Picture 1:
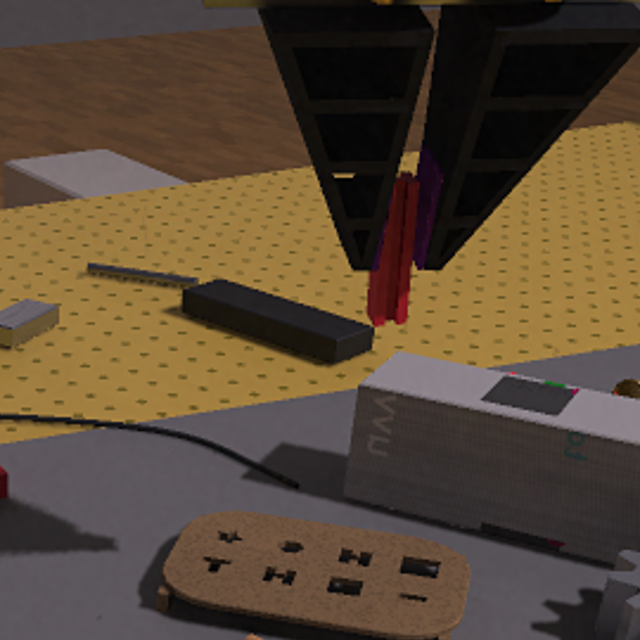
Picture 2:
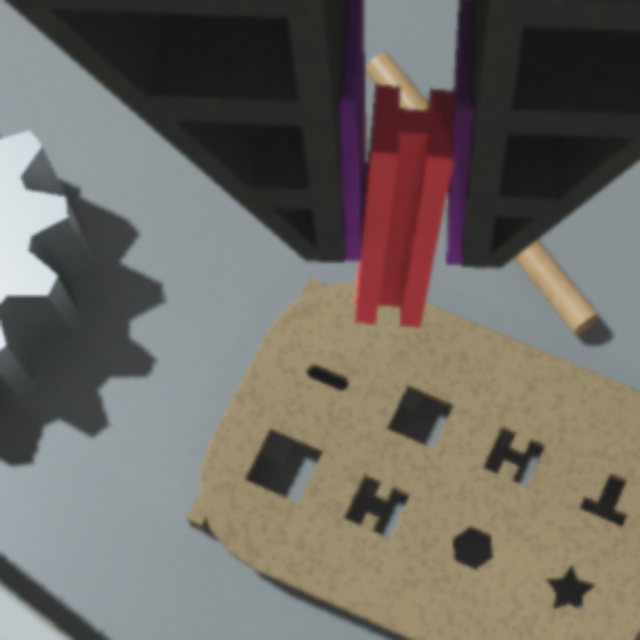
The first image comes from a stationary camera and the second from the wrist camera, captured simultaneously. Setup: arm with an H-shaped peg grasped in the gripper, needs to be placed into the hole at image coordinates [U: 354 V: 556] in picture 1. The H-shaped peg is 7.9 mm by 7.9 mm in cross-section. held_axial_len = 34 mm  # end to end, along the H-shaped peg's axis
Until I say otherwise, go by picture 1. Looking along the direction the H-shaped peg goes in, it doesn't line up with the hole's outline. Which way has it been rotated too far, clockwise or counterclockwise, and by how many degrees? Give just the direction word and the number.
counterclockwise 22
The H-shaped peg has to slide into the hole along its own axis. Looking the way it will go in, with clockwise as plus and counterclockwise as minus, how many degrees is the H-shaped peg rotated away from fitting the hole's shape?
-22°
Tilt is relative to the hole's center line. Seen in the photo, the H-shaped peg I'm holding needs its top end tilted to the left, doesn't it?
No
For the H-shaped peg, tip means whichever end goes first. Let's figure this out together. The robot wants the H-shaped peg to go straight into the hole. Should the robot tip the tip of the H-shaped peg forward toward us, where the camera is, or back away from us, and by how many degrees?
Forward toward us, 6 degrees.
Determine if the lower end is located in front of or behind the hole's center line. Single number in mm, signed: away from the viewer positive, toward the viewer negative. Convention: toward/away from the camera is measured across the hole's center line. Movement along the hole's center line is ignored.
-7.2
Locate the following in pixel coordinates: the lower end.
[386, 318]
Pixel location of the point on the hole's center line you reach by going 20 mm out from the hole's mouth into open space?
[364, 490]
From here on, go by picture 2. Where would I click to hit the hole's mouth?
[377, 506]
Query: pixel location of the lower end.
[388, 296]
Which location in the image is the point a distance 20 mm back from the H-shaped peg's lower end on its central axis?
[402, 202]
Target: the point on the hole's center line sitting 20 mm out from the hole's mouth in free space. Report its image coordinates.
[373, 470]
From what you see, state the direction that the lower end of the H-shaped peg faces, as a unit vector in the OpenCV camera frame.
[-0.09, 0.34, 0.94]
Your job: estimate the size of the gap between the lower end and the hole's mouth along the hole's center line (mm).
68.9
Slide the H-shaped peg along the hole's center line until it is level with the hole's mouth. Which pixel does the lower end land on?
[397, 470]
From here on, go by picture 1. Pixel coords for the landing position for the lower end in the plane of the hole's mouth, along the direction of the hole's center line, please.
[349, 568]
